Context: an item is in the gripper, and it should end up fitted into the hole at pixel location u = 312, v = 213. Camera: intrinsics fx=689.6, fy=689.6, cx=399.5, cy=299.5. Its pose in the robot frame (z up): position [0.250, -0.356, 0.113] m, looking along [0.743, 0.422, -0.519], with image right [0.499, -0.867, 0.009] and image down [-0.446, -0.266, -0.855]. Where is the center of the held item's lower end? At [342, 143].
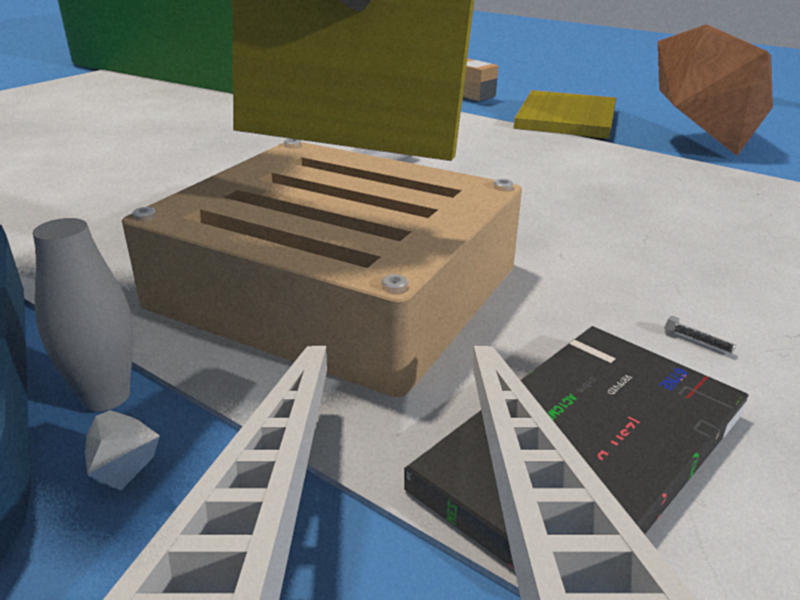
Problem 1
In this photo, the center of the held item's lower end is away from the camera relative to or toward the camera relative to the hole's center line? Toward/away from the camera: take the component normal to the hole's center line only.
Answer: Toward
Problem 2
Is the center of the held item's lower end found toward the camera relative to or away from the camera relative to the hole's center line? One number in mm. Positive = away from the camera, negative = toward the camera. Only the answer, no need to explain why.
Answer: -7.0
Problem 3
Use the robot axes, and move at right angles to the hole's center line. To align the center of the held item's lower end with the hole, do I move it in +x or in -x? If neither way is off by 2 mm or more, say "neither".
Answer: neither
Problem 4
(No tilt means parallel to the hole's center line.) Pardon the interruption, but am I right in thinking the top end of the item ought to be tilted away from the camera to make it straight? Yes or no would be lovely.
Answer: No
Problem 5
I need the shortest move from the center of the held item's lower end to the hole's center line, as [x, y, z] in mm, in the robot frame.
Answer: [0.2, 11.6, 0.0]
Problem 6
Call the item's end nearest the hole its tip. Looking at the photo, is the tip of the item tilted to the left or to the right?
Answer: To the left.
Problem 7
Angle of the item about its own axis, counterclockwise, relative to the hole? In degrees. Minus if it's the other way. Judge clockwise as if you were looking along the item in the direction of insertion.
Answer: 14
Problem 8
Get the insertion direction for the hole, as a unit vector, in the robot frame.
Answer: [0.00, 0.00, -1.00]
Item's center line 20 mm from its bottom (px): [346, 66]
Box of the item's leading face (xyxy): [233, 127, 455, 161]
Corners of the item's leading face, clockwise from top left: [233, 130], [242, 127], [455, 157], [451, 161]
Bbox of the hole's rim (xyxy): [222, 189, 412, 241]
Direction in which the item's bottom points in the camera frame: [-0.09, 0.91, 0.40]
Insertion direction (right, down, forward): [-0.01, 0.85, 0.52]
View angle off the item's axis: 79°
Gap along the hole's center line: 23.2 mm
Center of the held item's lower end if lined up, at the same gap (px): [308, 136]
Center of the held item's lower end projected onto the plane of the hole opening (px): [345, 222]
